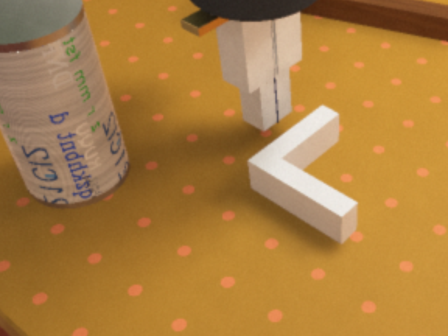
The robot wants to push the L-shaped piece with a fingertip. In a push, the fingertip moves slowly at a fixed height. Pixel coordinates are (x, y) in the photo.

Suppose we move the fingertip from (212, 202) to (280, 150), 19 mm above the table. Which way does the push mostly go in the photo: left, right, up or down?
right

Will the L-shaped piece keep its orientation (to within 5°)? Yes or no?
No
